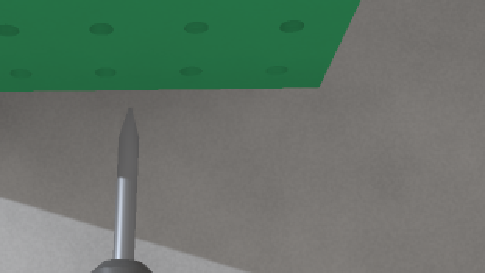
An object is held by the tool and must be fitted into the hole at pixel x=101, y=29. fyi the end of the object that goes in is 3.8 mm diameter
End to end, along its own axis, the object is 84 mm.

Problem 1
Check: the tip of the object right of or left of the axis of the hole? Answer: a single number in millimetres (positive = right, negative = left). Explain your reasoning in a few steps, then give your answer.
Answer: Leading end at (130, 108), hole at (101, 29)
Gap along the axis ≈ 10.8 mm
Pushed straight in, it lands at (130, 52)
Its miss has a component of 28.6 px right
Scale that way ≈ 5.5 px/mm
Offset = 28.6 / 5.5 = 5.2 mm
=> 5.2
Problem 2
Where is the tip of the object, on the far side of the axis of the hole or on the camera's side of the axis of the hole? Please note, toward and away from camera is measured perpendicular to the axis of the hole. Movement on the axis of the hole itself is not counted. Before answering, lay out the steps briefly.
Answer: Leading end at (130, 108), hole at (101, 29)
Gap along the axis ≈ 10.8 mm
Pushed straight in, it lands at (130, 52)
Its miss has a component of 23.1 px away from the camera
Scale that way ≈ 2.72 px/mm
Offset = 23.1 / 2.72 = 8.5 mm
=> Far side
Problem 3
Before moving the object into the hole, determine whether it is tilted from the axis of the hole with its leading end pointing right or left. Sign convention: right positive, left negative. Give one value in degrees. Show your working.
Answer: Leading end at (130, 108)
20 mm back along its center line: (125, 212)
If it were straight, that would be at (130, 213)
The difference has a component of 4.8 px left
At about 5.47 px/mm, that's 4.8 / 5.47 = 0.9 mm
Its rear end leans asin(0.9 / 20) = 3° that way, so its leading end points right
=> 3
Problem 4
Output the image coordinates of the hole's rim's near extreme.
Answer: (101, 23)
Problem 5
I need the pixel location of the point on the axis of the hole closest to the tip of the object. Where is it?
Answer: (101, 88)
